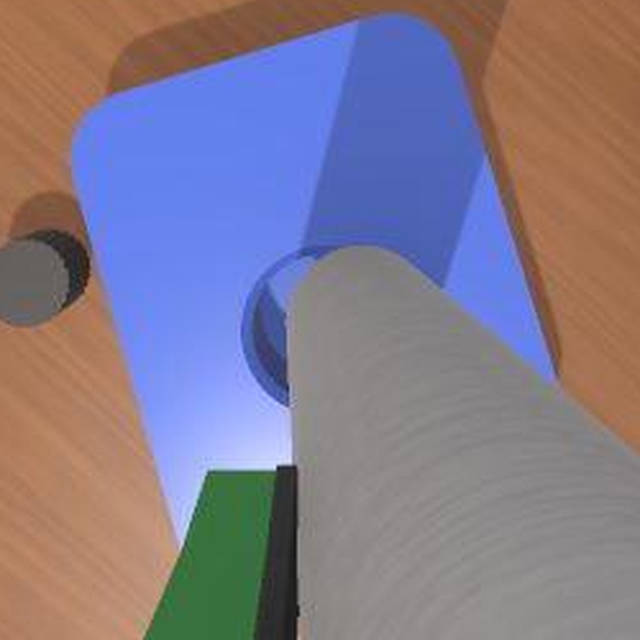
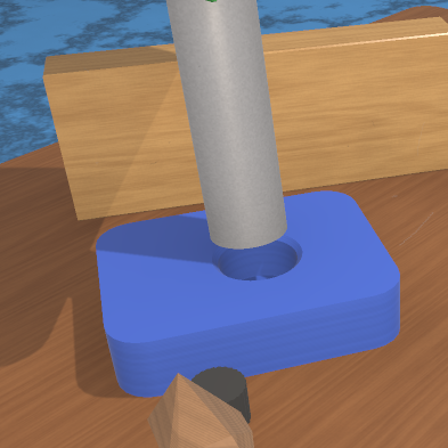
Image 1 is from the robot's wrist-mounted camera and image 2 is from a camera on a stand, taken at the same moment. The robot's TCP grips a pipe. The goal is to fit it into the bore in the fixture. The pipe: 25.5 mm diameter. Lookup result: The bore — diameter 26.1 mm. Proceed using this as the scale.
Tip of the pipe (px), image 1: (361, 322)
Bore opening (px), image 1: (325, 330)
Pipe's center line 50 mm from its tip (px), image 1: (406, 411)
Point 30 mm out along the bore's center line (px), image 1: (319, 387)
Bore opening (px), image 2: (257, 255)
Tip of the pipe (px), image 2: (248, 231)
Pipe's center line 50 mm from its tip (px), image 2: (225, 83)
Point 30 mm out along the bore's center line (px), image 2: (248, 173)
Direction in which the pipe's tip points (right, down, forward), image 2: [0.07, 0.87, 0.49]
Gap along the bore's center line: 5.6 mm
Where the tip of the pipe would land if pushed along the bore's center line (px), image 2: (250, 245)
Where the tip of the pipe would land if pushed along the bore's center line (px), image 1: (361, 314)

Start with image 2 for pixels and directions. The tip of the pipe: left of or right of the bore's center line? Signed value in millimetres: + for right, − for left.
-1.9

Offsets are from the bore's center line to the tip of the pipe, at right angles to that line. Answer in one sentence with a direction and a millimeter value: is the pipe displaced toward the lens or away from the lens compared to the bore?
It is displaced 6.6 mm away from the lens.

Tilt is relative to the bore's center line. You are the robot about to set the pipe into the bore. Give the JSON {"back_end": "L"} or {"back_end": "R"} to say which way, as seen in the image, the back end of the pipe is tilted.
{"back_end": "L"}

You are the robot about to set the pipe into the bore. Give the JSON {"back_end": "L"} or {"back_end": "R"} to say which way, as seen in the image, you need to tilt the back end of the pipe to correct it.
{"back_end": "R"}

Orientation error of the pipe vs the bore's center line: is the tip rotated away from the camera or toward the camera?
Toward

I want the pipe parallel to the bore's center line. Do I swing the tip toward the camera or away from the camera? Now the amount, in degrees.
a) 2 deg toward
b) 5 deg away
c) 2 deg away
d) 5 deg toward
b
